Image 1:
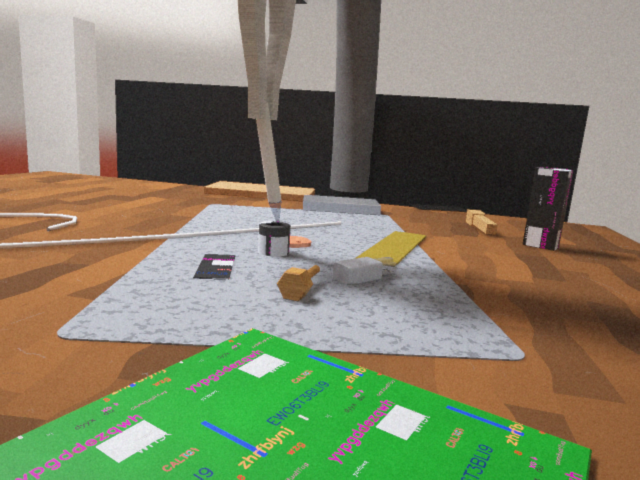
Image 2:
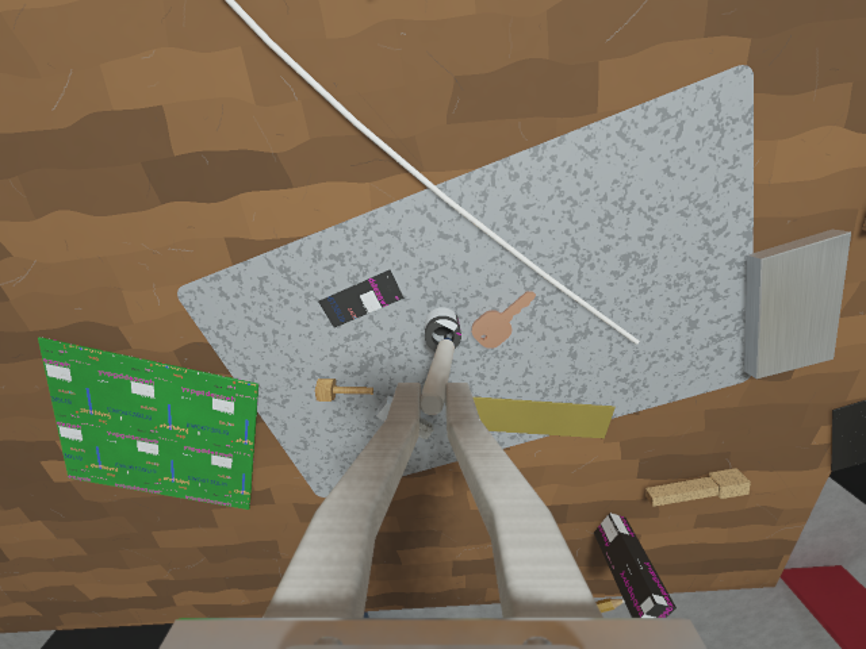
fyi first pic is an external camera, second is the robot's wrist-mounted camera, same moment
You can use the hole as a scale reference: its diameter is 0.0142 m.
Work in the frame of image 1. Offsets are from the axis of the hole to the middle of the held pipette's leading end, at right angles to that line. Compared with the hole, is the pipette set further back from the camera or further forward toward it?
Further back
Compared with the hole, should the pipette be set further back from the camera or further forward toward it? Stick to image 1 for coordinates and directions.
Further forward
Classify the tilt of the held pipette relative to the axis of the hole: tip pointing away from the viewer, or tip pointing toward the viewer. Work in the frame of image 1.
away
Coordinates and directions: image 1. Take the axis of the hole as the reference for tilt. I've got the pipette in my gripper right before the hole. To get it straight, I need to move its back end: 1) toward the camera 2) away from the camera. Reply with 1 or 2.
2
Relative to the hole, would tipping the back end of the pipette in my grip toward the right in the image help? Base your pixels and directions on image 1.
Yes
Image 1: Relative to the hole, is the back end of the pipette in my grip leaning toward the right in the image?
No
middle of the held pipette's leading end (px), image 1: (278,223)
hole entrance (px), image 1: (275,224)
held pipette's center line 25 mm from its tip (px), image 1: (273,190)
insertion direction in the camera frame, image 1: [-0.07, 0.97, 0.23]
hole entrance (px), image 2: (443,336)
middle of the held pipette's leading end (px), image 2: (448,338)
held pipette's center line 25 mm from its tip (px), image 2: (444,351)
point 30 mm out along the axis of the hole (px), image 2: (444,360)
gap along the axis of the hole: 0.3 mm
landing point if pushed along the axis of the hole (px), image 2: (448,338)
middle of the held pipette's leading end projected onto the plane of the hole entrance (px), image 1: (277,223)
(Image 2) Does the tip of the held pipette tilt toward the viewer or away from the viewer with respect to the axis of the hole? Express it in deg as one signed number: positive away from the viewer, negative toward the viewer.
9
